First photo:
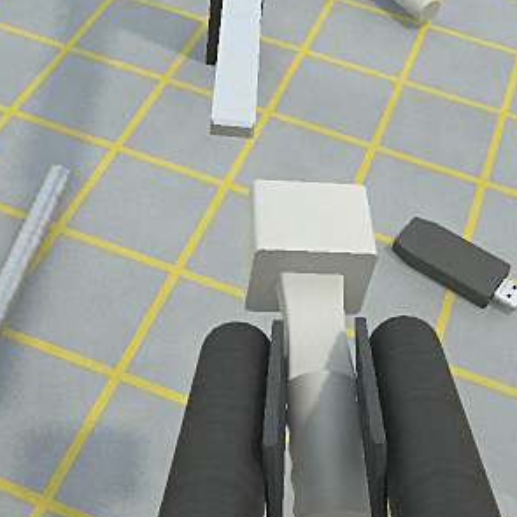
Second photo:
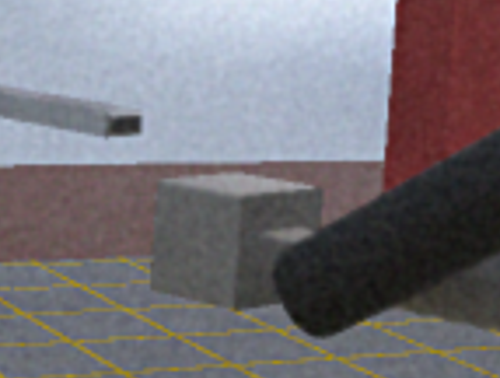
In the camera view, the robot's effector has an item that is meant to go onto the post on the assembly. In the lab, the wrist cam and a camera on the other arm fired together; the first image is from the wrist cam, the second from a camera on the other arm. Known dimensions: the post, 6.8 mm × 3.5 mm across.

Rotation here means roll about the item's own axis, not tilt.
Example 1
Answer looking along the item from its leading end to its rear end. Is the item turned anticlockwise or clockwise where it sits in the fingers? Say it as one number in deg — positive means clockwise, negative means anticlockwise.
-11

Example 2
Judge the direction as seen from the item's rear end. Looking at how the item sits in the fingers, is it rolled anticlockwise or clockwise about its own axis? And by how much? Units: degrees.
11 degrees clockwise

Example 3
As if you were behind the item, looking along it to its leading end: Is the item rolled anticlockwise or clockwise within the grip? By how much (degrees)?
11 degrees clockwise
